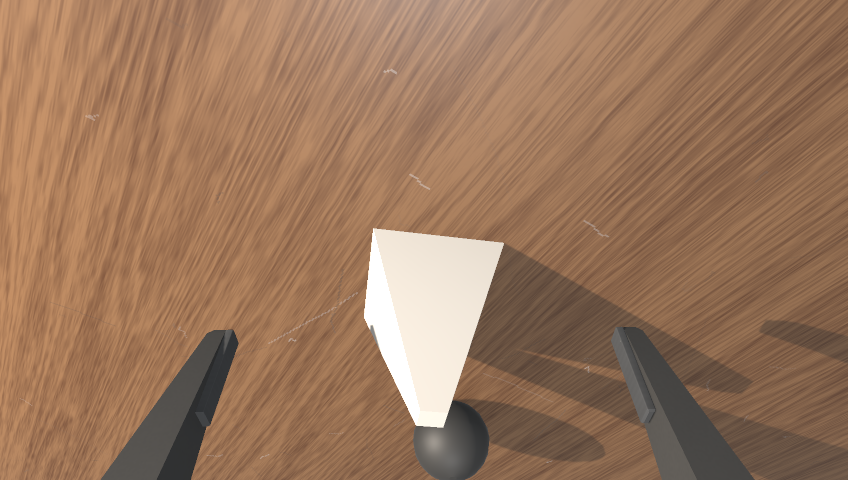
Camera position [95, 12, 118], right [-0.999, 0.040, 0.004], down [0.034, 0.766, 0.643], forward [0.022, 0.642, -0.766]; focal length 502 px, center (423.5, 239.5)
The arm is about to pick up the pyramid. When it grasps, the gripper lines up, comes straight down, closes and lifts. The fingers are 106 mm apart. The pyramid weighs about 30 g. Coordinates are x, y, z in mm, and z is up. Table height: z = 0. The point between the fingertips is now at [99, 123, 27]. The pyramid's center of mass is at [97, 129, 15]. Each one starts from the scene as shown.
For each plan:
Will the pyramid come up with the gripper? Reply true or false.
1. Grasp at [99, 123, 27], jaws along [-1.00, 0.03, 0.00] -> true
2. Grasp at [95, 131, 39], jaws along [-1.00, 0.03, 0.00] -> true
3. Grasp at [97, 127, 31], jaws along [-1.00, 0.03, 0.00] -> true
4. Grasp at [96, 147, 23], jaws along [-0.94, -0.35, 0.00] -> false
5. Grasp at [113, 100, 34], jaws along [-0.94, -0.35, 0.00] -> false
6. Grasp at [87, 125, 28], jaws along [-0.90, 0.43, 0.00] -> true
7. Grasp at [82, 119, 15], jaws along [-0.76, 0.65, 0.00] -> false
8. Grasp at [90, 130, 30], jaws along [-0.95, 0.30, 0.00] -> true
